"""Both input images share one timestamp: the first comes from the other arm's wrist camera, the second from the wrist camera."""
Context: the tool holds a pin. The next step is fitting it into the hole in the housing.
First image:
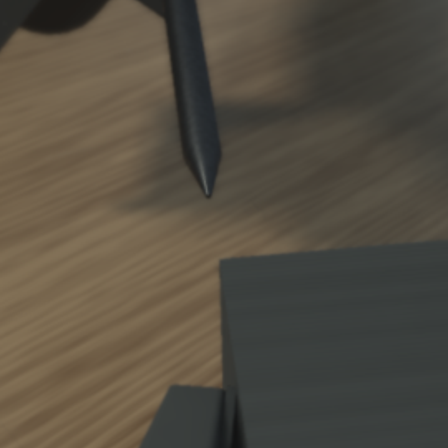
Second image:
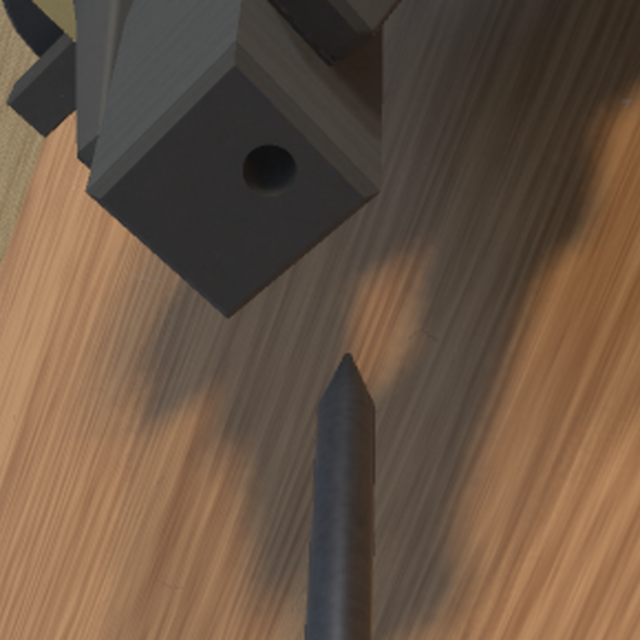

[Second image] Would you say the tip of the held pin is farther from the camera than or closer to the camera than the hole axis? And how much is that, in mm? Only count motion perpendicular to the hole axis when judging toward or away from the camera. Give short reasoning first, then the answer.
The second image: tip at (347, 356), hole at (269, 170)
The first image: tip at (208, 196), hole at (279, 319)
Let g be the gap along the axis, d the offset away from the second image's camera, and s the offset to the right in the second image
s ≈ 9.4 mm
In the second image it looks 15.9 mm out along the axis: 0.5 g + 0.86 d - 0.05 s = 15.9
In the first image it looks 18.0 mm out along the axis: 0.77 g - 0.5 d - 0.39 s = 18.0
Solving: g = 29.4 mm, d = 1.9 mm
Answer: farther, 1.9 mm
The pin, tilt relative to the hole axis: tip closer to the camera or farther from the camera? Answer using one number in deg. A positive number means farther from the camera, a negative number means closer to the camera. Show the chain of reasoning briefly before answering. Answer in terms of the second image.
If it were straight, the pin would be seen about 37° from end-on
It's seen about 37° from end-on
Its back end leans 37 - 37 = 0°
Answer: 0
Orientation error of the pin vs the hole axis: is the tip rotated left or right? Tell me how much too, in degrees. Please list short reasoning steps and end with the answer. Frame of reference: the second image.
Tip at (347, 356)
30 mm back along its center line: (340, 575)
If it were straight, that would be at (340, 575)
The difference has a component of 0.0 px left
At about 11.69 px/mm, that's 0.0 / 11.69 = 0.0 mm
Its back end leans asin(0.0 / 30) = 0° that way
Answer: 0 deg
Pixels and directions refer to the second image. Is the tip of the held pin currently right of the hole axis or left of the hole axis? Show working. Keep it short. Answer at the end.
Tip at (347, 356), hole at (269, 170)
Gap along the axis ≈ 29.3 mm
Pushed straight in, it lands at (353, 190)
Its miss has a component of 85.2 px right
Scale that way ≈ 9.08 px/mm
Offset = 85.2 / 9.08 = 9.4 mm
Answer: right
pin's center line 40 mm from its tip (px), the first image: (182, 21)
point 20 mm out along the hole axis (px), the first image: (256, 197)
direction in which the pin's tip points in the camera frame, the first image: [0.15, 0.79, -0.59]
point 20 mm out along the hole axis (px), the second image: (258, 278)
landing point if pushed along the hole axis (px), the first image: (234, 367)
